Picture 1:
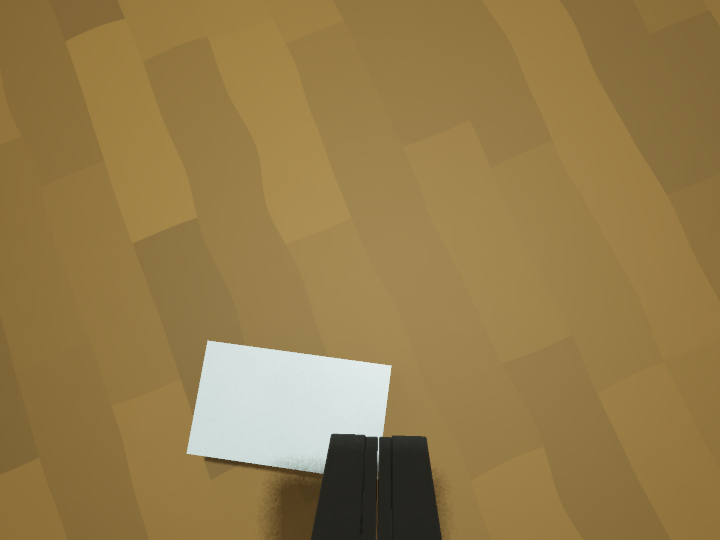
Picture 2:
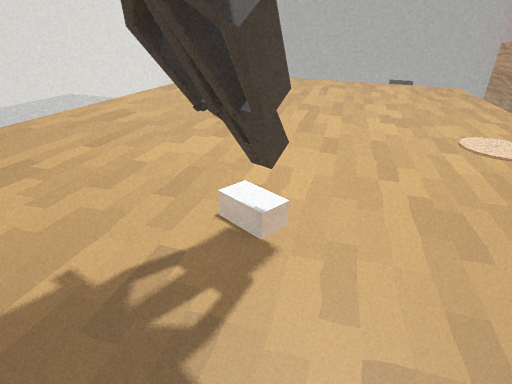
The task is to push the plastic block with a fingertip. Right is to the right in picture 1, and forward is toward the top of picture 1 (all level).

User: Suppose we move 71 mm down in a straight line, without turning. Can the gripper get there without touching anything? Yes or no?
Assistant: No
